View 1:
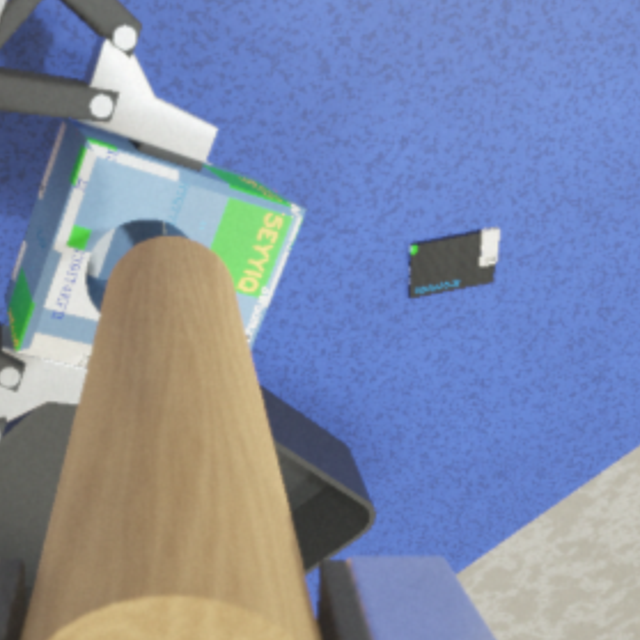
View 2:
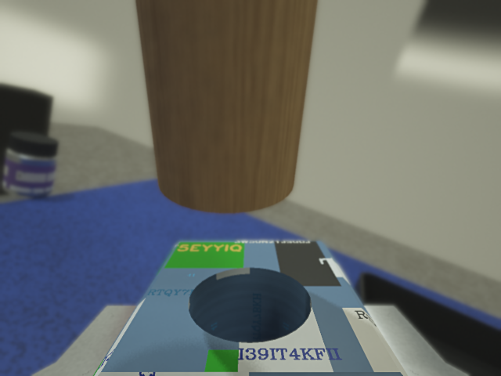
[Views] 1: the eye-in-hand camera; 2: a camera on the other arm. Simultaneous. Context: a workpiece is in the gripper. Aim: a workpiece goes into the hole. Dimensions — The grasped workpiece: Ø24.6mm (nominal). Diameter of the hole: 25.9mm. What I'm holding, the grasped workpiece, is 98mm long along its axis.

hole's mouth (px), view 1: (143, 275)
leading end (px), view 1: (170, 299)
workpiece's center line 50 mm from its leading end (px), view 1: (170, 425)
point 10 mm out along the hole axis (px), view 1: (154, 291)
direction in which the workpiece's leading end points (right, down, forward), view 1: [-0.01, -0.23, 0.97]
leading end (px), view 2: (227, 177)
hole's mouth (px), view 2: (249, 297)
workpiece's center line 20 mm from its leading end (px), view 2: (228, 58)
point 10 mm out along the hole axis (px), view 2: (249, 254)
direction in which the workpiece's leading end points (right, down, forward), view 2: [-0.04, 0.88, 0.47]
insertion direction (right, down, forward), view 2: [0.00, 0.98, 0.22]
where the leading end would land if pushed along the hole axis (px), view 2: (229, 305)
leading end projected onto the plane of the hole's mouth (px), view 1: (138, 254)

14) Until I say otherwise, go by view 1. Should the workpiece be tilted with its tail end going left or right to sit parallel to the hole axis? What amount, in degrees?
right, 15°

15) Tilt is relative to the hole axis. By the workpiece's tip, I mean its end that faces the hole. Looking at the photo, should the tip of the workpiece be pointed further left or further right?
It should be pointed further left.

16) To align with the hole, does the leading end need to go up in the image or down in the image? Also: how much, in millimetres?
down, 4.8 mm

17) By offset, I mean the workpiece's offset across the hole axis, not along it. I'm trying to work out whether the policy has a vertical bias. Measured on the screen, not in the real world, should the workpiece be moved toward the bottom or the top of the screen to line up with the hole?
Bottom

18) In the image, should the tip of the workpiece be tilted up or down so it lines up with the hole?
up

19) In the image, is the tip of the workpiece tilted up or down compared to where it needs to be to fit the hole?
down

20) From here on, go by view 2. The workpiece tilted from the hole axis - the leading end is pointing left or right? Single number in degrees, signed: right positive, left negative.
-2
